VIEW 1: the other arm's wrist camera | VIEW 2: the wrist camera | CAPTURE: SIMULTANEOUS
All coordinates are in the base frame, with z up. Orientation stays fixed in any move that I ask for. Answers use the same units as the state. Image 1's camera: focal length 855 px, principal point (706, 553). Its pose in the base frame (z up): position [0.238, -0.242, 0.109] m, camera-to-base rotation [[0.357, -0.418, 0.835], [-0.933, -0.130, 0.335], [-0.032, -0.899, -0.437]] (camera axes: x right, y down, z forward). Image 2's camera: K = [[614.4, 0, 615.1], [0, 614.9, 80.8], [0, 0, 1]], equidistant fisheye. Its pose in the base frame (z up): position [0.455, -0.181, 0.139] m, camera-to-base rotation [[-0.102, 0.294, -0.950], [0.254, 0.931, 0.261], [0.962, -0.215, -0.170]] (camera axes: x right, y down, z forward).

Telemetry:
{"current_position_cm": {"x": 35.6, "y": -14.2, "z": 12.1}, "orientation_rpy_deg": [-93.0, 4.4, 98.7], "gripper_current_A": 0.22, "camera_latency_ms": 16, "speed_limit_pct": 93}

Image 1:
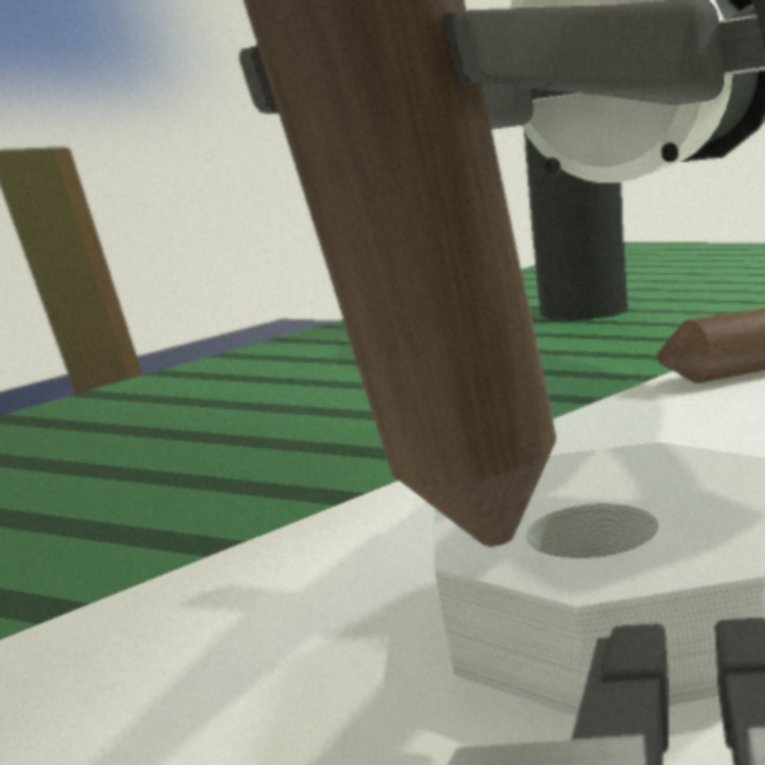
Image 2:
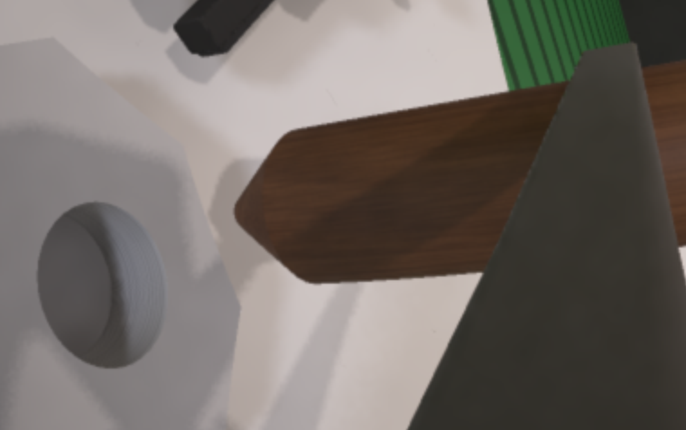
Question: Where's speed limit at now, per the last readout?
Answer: 93%
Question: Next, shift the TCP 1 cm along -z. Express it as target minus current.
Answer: {"x": 0.0, "y": 0.0, "z": -1.0}
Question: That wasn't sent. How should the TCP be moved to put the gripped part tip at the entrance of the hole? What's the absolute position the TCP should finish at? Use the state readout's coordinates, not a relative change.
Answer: {"x": 38.9, "y": -14.5, "z": 10.9}
